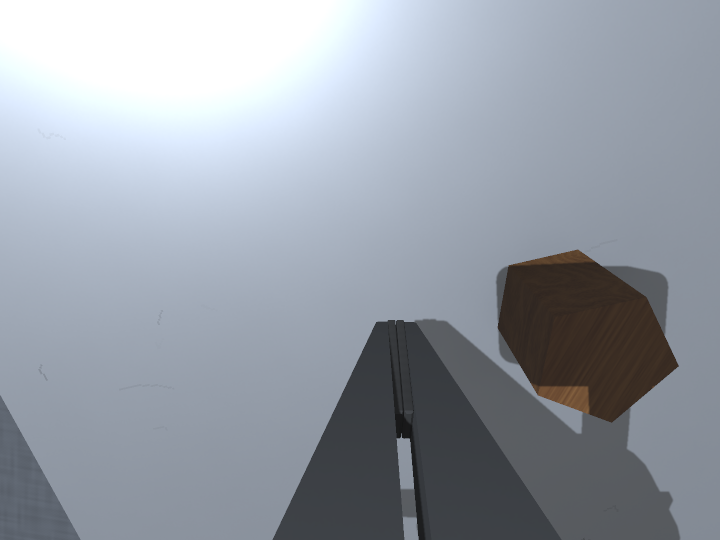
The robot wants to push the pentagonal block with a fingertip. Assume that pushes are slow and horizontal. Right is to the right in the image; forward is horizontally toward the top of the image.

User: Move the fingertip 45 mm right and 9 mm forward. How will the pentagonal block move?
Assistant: It slides, and turns clockwise by about 25° (seen from above).

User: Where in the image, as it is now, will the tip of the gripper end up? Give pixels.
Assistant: (573, 300)

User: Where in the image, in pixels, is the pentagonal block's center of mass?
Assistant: (573, 326)

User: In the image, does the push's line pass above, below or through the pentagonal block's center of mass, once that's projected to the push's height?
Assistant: Above it
